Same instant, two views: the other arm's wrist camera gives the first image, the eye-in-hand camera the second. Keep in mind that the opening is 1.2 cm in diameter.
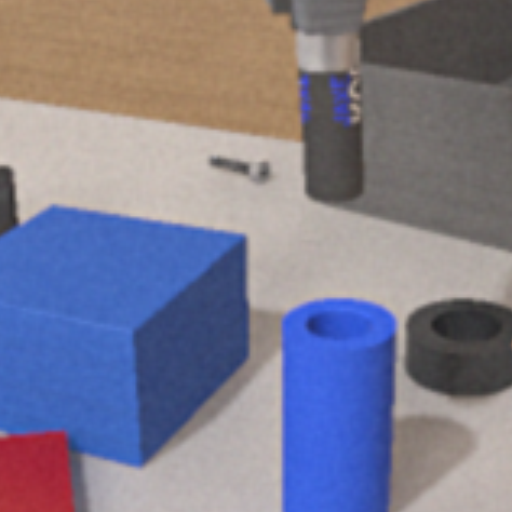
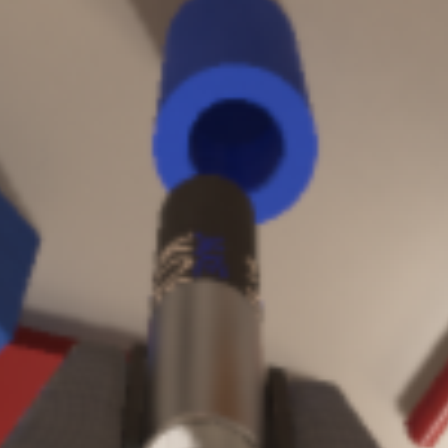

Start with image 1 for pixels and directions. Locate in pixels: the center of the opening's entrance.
(339, 323)
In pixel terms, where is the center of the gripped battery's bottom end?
(334, 193)
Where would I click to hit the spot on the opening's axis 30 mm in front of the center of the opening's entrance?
(339, 164)
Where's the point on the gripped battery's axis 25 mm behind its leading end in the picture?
(328, 54)
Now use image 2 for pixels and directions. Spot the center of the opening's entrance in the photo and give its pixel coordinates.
(235, 146)
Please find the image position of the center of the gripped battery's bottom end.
(207, 219)
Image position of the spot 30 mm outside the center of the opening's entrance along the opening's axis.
(239, 252)
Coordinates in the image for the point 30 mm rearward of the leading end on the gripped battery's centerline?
(204, 377)
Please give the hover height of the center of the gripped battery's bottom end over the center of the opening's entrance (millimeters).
23.6 mm
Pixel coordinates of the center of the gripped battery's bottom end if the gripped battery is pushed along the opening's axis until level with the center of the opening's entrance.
(208, 140)
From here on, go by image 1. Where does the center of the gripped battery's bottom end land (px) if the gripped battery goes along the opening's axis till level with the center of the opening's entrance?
(334, 314)
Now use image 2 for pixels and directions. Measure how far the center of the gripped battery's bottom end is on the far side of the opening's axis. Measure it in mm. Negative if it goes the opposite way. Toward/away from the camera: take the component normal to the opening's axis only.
-0.7
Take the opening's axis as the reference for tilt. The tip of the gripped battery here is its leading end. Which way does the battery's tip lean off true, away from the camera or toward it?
Toward
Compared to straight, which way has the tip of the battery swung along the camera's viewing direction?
Toward the camera
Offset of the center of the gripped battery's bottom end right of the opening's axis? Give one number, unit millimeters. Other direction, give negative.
-3.3
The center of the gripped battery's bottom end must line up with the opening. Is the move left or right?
right
